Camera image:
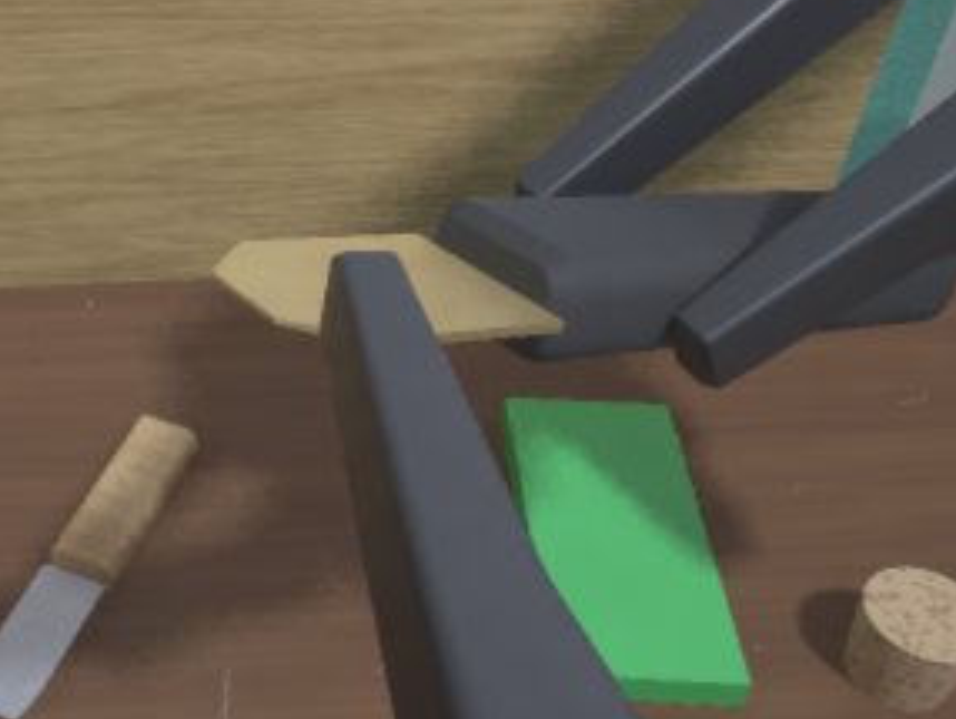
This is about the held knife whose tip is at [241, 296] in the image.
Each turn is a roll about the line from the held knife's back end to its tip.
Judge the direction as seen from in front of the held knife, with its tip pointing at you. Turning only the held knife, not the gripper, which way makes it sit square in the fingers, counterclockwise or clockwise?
Clockwise
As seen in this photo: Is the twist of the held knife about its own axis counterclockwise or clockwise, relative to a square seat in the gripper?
Counterclockwise
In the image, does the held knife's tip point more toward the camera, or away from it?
Toward
